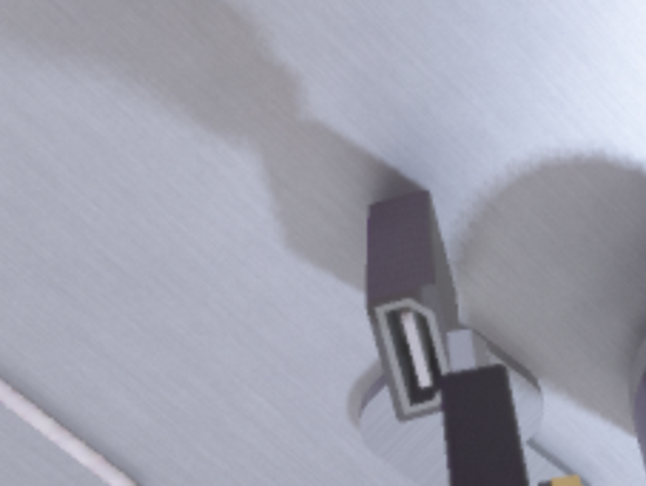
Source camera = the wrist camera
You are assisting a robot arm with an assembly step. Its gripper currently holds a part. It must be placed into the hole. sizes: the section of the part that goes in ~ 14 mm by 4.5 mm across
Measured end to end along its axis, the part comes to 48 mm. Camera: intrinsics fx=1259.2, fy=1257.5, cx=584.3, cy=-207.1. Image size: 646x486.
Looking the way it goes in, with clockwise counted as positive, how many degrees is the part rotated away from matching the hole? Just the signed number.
+8.0

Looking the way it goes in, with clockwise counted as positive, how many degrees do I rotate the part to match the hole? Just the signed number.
-8.0

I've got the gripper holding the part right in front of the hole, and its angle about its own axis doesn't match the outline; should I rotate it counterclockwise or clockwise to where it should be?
Rotate it 8.0° counterclockwise.

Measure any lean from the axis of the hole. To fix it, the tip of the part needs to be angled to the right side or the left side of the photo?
It needs to be angled to the right side.

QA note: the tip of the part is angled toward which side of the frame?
Left

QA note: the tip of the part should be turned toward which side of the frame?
Right

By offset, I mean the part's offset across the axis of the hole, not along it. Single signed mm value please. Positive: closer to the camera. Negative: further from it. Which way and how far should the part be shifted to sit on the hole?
-4

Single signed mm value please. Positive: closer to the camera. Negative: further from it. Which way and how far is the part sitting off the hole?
4

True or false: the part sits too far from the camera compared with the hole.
False

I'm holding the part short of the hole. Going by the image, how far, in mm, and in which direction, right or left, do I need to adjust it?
6 mm, left
